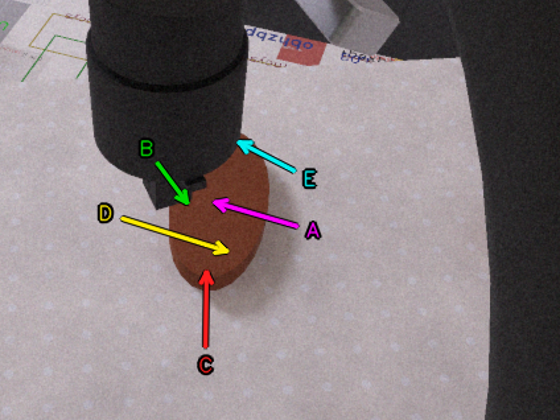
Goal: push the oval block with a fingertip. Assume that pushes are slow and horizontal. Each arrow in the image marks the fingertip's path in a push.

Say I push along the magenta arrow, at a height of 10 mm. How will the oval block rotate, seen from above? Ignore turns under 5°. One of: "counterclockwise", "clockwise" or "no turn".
no turn
